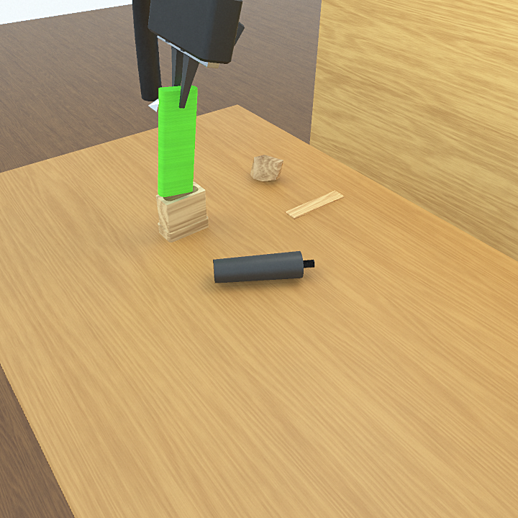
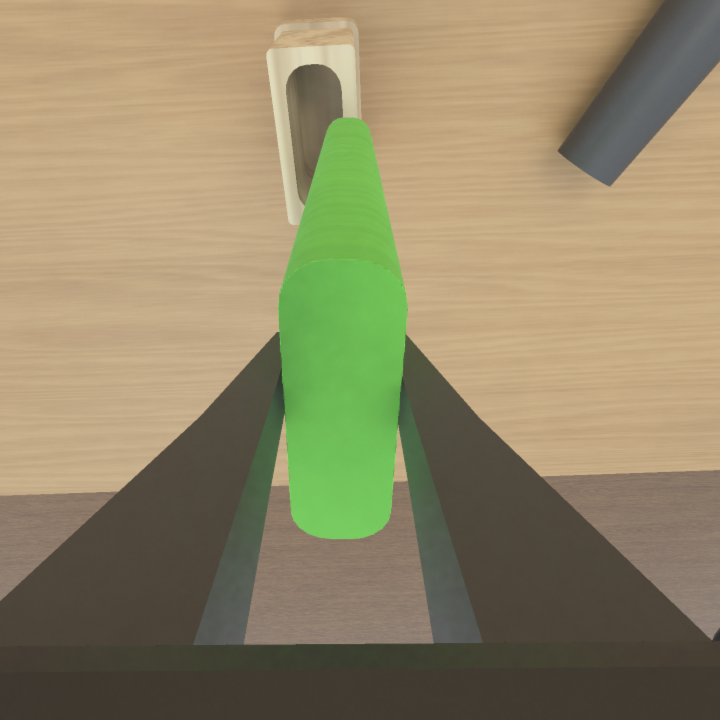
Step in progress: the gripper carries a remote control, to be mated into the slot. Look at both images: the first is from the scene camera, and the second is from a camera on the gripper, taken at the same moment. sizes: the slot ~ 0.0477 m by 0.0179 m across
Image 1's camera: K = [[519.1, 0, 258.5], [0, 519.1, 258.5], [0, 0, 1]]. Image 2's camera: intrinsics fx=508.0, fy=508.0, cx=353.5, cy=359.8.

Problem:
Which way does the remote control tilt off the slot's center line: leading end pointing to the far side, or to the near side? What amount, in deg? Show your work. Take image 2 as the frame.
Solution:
If it were straight, the remote control would be seen about 21° from end-on
It's seen about 13° from end-on
Its tail end leans 21 - 13 = 8° to the near side, so its leading end points to the far side
=> Far side, 8°
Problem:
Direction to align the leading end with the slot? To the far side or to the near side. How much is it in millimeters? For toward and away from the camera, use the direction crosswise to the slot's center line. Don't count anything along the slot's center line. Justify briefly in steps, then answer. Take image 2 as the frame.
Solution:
Image 2: leading end at (347, 189), slot at (318, 144)
Image 1: leading end at (175, 191), slot at (180, 193)
Let g be the gap along the axis, d the offset away from image 2's camera, and s the offset to the right in image 2
s ≈ 10.7 mm
In image 2 it looks 12.3 mm out along the axis: 0.28 g + 0.95 d - 0.1 s = 12.3
In image 1 it looks 1.8 mm out along the axis: 0.85 g - 0.19 d - 0.49 s = 1.8
Solving: g = 10.7 mm, d = 10.9 mm
=> Near side, 10.9 mm
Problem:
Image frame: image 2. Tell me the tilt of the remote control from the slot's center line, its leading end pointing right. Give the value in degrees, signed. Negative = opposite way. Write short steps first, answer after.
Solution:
Leading end at (347, 189)
50 mm back along its center line: (346, 236)
If it were straight, that would be at (348, 259)
The difference has a component of 4.0 px left
At about 3.86 px/mm, that's 4.0 / 3.86 = 1.0 mm
Its tail end leans asin(1.0 / 50) = 1° that way, so its leading end points right
=> +1
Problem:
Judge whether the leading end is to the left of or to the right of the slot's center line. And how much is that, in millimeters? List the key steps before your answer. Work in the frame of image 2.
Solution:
Leading end at (347, 189), slot at (318, 144)
Gap along the axis ≈ 10.7 mm
Pushed straight in, it lands at (347, 178)
Its miss has a component of 30.9 px right
Scale that way ≈ 2.88 px/mm
Offset = 30.9 / 2.88 = 10.7 mm
=> Right, 10.7 mm
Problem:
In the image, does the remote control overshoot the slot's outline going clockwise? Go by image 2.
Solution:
Yes.
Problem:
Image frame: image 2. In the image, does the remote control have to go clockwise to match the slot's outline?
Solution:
No.
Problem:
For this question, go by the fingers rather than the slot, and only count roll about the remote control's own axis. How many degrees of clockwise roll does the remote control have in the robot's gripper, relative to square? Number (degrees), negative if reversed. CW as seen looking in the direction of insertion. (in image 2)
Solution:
0
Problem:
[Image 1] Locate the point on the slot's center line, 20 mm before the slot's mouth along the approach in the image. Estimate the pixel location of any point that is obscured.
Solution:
(179, 179)
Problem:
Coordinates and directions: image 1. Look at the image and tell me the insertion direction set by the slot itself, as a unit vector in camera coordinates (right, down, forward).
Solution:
[-0.01, 0.77, 0.63]
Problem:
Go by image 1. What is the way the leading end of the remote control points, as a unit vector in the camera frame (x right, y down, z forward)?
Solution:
[-0.11, 0.82, 0.56]
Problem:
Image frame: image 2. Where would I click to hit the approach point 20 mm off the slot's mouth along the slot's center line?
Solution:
(315, 163)
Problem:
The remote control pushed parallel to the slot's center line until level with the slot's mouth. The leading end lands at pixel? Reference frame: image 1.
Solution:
(176, 199)
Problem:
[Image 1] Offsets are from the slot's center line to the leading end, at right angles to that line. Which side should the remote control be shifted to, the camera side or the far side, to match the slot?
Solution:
The far side, 13.9 mm.
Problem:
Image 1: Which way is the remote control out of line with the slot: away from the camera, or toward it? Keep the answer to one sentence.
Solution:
It is out of line toward the camera.
